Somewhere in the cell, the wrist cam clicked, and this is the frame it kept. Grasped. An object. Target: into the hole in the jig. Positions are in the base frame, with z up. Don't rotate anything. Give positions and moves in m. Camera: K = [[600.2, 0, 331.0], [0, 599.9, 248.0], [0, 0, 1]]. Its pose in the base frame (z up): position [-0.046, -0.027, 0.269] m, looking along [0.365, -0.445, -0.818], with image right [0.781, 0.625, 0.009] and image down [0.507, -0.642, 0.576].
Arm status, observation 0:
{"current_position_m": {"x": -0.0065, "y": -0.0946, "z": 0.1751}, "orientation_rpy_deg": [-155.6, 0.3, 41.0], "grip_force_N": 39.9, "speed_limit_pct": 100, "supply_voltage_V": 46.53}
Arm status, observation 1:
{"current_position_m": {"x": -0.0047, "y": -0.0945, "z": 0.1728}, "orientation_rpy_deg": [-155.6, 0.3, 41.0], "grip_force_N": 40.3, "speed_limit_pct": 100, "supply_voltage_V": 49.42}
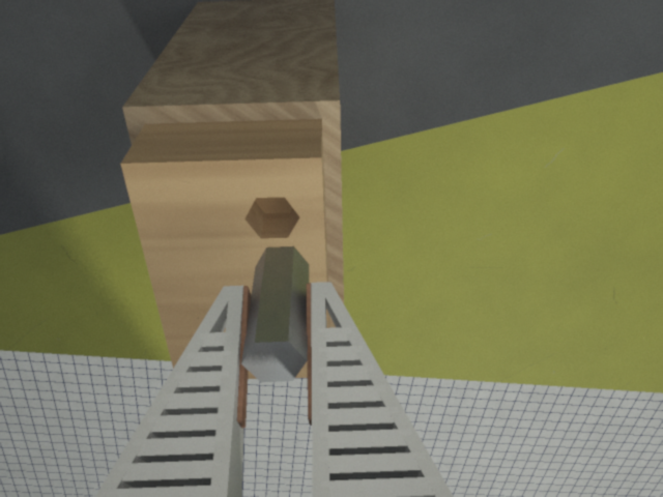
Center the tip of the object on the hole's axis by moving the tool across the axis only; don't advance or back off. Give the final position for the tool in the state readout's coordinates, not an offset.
{"x": -0.0071, "y": -0.0976, "z": 0.1728}

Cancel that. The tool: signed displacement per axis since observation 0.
{"x": 0.0018, "y": 0.0001, "z": -0.0023}
